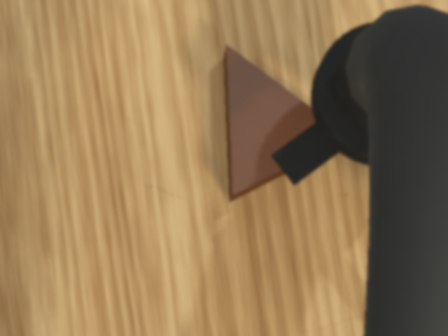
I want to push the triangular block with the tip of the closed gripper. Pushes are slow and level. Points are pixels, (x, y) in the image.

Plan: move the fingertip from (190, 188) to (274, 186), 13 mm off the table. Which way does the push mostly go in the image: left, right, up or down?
right

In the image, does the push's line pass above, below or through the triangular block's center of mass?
Below it

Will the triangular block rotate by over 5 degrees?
Yes
